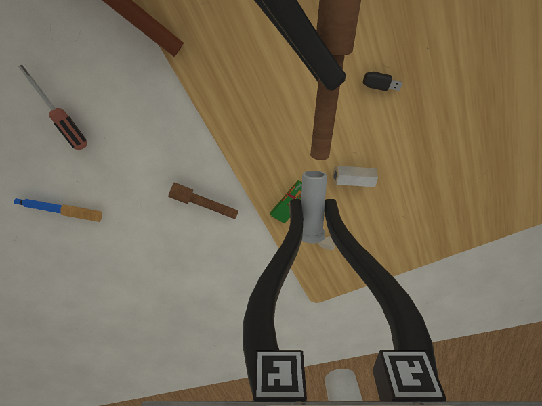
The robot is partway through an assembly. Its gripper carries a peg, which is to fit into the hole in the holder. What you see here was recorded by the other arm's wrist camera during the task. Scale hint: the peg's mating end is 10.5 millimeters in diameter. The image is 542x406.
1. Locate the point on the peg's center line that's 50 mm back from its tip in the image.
[332, 61]
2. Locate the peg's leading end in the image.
[319, 155]
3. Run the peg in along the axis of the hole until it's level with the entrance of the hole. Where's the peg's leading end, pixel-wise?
[318, 173]
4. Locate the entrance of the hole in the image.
[314, 174]
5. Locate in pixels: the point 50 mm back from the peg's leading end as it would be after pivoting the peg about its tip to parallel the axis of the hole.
[325, 57]
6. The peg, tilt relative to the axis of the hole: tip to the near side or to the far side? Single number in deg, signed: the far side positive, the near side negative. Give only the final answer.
+15
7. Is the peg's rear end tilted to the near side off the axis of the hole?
Yes
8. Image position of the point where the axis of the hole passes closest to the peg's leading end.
[315, 155]
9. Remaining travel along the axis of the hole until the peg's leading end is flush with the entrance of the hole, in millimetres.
11.1 mm
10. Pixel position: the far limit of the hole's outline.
[314, 171]
